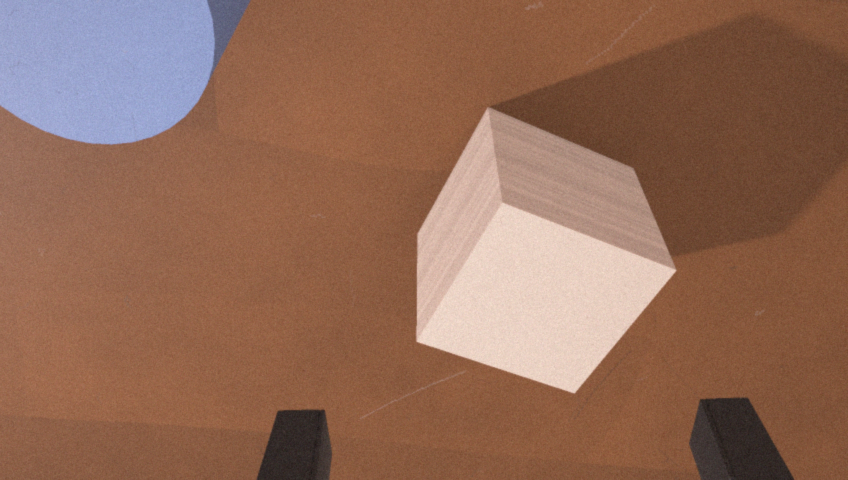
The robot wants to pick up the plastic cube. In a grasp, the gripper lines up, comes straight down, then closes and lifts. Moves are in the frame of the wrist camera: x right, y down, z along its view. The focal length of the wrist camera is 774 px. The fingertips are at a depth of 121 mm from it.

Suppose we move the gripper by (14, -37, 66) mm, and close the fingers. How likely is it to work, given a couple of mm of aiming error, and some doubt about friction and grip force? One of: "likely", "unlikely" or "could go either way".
likely

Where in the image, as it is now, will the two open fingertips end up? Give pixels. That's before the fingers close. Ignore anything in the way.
(420, 211) and (656, 204)

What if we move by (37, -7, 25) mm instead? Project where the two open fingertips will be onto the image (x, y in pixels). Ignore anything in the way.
(542, 362) and (846, 353)

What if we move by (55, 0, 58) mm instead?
(594, 369) and (843, 362)

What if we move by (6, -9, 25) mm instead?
(378, 351) and (682, 342)

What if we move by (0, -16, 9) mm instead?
(335, 320) and (675, 310)
